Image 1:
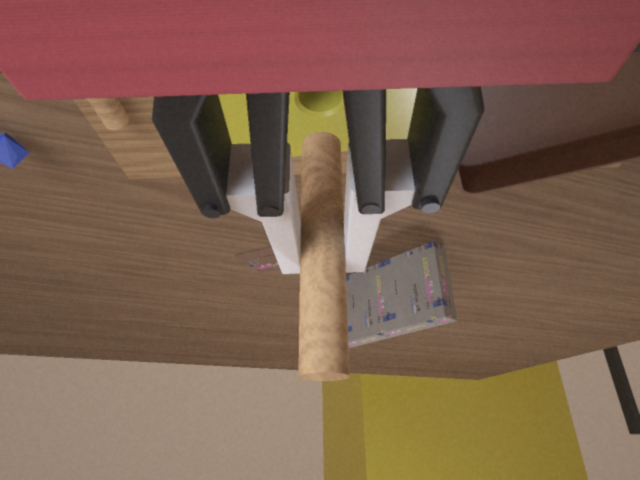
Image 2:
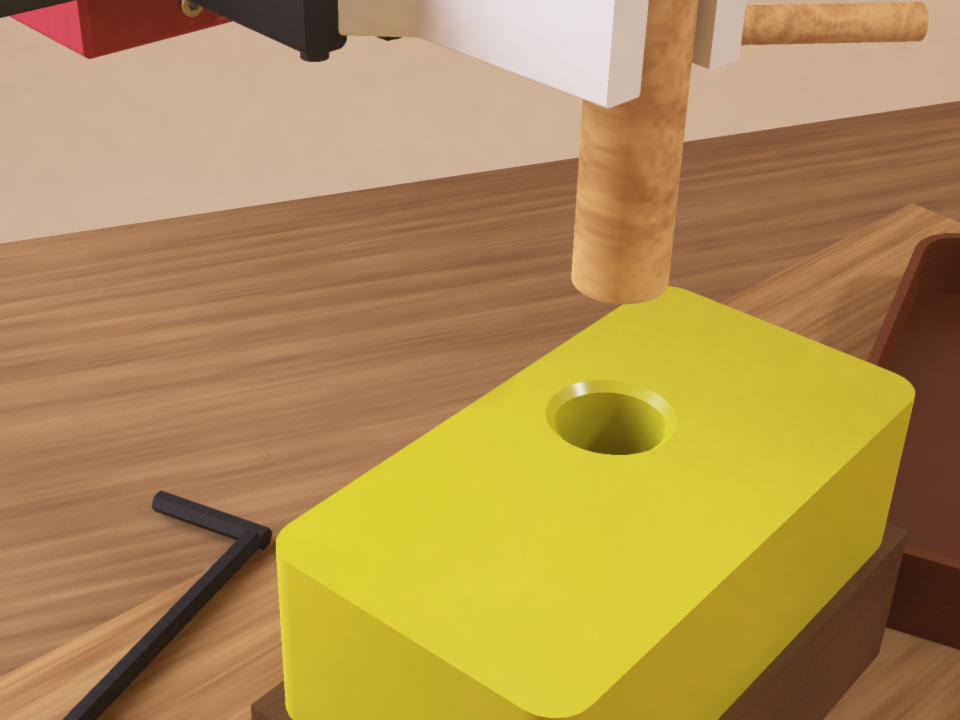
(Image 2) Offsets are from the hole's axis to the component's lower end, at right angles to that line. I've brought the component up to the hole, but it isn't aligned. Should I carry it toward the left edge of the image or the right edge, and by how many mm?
The right edge, 0.6 mm
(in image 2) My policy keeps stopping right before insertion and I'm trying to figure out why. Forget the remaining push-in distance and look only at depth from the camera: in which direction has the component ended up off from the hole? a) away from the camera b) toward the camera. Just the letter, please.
a
